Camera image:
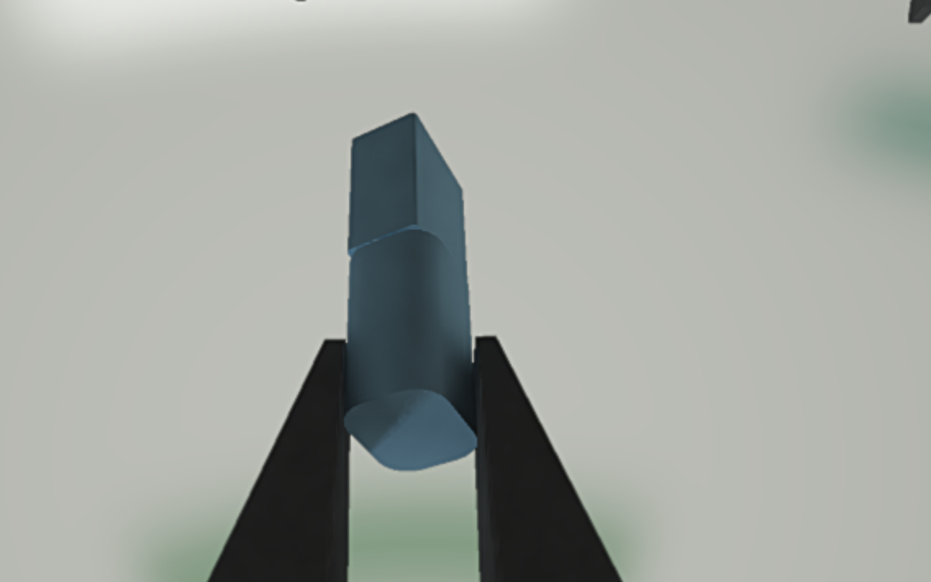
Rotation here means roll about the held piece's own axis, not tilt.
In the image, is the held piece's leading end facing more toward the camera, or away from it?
Away
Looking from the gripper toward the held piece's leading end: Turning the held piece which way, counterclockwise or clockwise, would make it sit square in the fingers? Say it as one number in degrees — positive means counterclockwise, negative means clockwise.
-26
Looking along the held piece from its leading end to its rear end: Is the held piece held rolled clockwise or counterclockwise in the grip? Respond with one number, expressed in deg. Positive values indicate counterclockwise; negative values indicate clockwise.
-26
